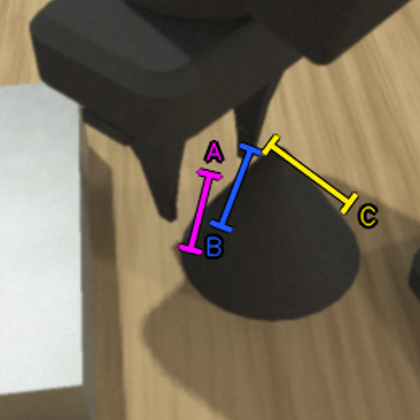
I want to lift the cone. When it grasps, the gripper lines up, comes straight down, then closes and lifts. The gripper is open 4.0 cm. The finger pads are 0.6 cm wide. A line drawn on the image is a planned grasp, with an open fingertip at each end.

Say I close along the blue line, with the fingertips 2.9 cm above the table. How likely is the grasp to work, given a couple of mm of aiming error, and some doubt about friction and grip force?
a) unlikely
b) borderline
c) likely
a
